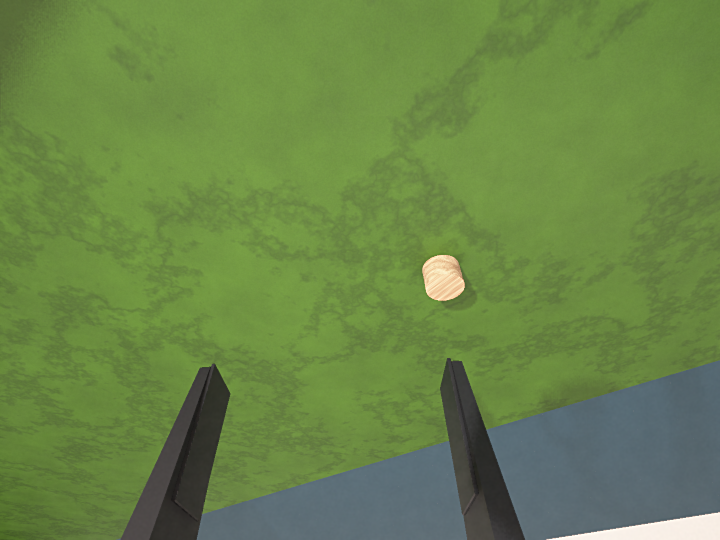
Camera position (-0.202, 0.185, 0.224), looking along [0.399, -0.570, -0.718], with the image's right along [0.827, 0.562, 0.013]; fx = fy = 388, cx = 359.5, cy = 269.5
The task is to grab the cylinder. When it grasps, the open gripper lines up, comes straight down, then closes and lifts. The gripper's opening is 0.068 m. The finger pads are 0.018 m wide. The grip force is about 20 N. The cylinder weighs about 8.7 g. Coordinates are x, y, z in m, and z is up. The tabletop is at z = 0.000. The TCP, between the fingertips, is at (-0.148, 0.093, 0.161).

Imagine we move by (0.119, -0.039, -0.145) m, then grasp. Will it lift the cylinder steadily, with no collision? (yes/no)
yes

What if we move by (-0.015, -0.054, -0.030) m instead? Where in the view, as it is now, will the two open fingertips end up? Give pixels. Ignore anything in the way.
(162, 360) and (320, 356)
